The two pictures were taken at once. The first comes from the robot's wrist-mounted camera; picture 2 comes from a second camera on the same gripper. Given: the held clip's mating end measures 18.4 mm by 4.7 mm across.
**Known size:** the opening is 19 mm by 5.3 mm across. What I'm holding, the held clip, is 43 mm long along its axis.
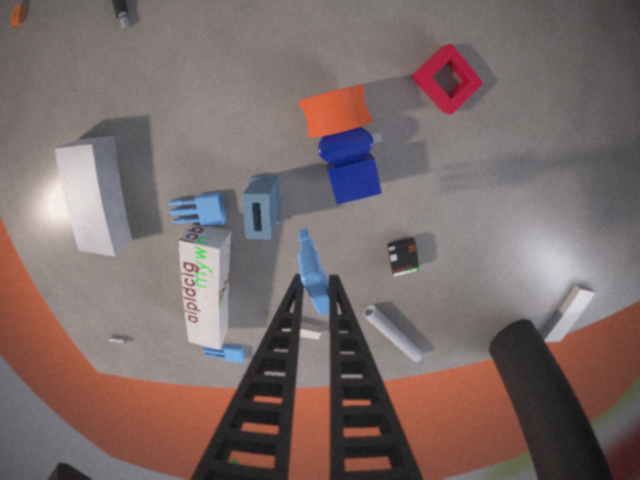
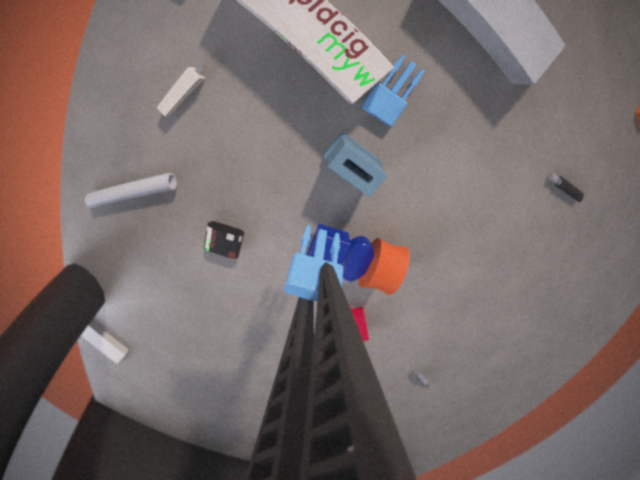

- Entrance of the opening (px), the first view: (256, 217)
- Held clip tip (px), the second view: (322, 233)
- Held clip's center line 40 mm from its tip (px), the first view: (318, 291)
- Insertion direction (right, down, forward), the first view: [0.04, -0.47, 0.88]
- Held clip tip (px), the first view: (308, 242)
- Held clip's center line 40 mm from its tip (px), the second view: (312, 290)
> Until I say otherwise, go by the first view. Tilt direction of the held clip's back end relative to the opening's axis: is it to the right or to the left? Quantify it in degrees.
Right, 8°
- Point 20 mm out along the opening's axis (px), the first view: (249, 232)
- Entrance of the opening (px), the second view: (358, 171)
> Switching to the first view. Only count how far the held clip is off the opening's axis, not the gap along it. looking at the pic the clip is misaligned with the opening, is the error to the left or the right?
to the right
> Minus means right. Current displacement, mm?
-31.1 mm
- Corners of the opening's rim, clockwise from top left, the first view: (251, 202), (260, 202), (262, 231), (253, 231)
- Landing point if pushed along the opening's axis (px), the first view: (310, 220)
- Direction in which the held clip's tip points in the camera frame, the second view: [0.12, -0.57, 0.81]
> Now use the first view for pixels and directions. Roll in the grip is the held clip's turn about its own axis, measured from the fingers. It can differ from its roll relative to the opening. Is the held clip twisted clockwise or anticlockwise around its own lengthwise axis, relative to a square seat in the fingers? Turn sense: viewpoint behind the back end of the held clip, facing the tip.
Anticlockwise
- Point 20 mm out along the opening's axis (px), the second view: (363, 182)
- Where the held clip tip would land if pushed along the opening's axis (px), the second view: (322, 212)
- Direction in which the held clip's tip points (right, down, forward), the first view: [-0.11, -0.48, 0.87]
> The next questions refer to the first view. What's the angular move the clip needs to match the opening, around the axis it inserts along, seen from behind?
21 degrees clockwise
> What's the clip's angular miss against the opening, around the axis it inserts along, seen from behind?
21 degrees counterclockwise
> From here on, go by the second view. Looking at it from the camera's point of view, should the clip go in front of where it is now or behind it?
front
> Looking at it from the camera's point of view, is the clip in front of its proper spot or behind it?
behind
